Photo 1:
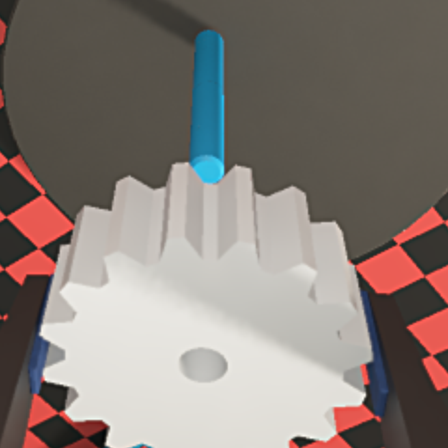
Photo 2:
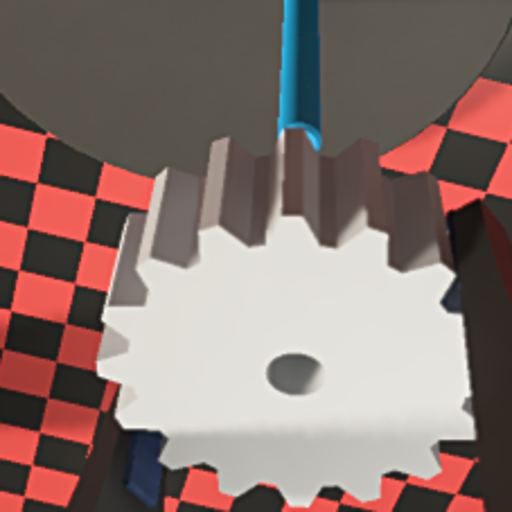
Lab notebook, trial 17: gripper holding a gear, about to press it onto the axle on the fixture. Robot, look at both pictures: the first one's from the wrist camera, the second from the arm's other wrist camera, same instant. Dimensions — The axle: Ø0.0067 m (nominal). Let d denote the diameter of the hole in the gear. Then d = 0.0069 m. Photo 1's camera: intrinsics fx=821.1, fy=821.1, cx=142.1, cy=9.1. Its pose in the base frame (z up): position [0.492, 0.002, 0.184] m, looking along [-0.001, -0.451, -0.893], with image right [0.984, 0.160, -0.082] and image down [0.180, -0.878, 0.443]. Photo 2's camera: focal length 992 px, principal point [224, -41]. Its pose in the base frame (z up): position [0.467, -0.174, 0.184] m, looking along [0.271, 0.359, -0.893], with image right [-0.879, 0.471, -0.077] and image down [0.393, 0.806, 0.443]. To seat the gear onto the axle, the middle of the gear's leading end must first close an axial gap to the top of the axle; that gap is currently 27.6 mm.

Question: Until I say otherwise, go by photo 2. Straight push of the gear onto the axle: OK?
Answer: Yes. It's lined up and straight, so guide it straight on.
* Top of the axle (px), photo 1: [206, 172]
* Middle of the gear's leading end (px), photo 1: [204, 282]
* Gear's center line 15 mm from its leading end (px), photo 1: [202, 362]
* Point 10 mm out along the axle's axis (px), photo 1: [205, 207]
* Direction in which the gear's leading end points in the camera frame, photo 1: [0.08, -0.44, 0.89]
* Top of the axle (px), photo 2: [299, 143]
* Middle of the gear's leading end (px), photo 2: [297, 275]
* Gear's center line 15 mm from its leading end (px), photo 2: [296, 371]
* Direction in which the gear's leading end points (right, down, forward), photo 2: [0.08, -0.44, 0.89]
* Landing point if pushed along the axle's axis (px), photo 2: [299, 143]
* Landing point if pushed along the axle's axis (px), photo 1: [206, 172]

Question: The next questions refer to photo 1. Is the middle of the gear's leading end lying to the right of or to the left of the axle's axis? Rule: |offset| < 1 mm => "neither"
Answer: neither
